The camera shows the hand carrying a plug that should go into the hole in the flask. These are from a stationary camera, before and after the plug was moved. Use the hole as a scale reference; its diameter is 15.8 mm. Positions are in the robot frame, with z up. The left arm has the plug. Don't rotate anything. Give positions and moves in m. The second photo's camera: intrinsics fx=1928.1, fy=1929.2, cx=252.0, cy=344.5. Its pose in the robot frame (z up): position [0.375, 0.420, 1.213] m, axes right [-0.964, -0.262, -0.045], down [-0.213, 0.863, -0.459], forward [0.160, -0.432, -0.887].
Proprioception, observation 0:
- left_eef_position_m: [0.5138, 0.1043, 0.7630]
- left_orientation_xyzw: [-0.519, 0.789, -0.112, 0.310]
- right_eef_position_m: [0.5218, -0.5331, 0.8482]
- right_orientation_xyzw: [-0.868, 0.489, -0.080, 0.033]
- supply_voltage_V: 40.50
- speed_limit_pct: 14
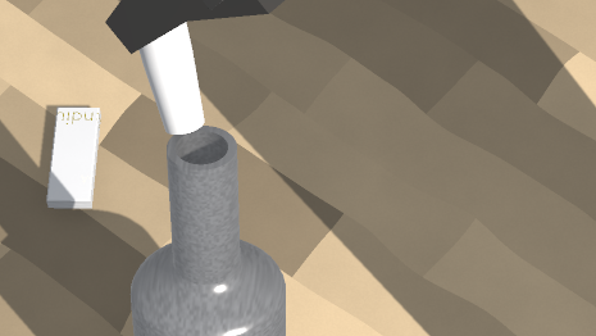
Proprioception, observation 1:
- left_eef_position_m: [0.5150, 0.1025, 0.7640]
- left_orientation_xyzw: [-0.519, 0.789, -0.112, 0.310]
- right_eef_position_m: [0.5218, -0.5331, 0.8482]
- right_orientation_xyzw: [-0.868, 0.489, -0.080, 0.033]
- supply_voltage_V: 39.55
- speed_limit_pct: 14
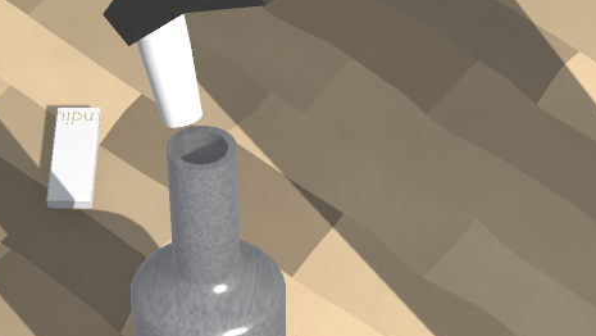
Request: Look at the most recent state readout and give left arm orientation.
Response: [-0.519, 0.789, -0.112, 0.310]

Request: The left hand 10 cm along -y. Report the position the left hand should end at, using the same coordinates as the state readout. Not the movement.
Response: [0.5150, 0.0025, 0.7640]

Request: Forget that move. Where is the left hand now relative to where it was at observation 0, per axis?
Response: [0.0012, -0.0018, 0.0010]
